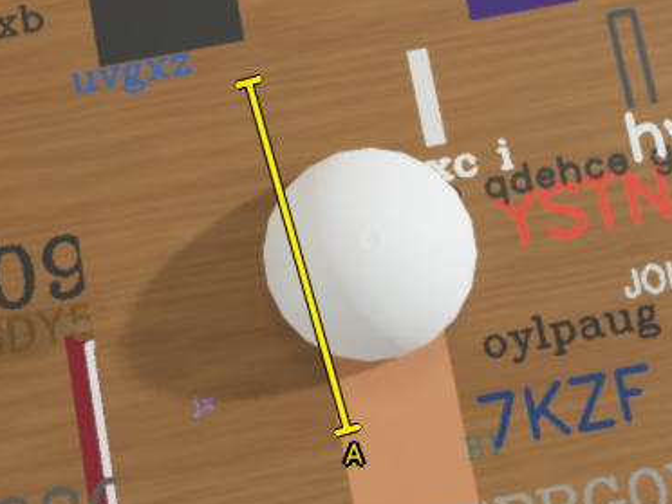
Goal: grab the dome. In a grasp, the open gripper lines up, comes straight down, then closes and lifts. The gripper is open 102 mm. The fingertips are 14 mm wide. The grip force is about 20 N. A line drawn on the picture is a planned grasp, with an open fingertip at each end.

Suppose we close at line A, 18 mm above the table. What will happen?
It slips out of the fingers as they lift.
